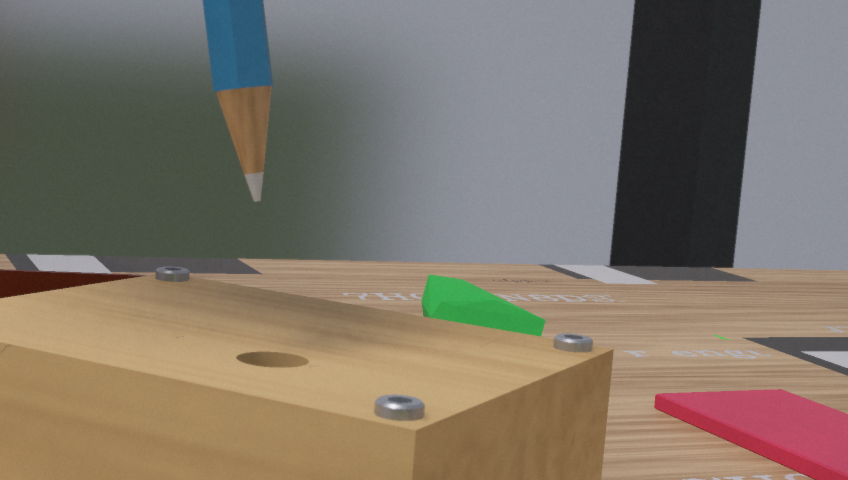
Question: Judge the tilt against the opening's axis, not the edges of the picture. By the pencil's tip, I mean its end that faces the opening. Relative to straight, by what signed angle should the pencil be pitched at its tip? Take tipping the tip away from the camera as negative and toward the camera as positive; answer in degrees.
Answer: -4°
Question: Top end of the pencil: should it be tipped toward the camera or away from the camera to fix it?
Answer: toward
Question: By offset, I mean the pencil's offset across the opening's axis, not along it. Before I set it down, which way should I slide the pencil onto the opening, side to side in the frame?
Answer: Right
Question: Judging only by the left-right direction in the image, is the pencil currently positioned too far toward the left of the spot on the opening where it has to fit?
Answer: Yes
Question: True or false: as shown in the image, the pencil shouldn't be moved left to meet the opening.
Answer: True
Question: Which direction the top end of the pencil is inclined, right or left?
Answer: It is inclined to the left.
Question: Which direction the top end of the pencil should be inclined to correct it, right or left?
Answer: It should be inclined to the right.
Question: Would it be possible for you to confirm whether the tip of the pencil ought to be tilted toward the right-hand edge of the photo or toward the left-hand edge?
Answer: It ought to be tilted toward the left-hand edge.
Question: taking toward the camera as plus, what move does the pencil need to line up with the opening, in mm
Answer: +2.7 mm
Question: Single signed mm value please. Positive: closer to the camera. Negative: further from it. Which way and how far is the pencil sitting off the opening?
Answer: -2.7
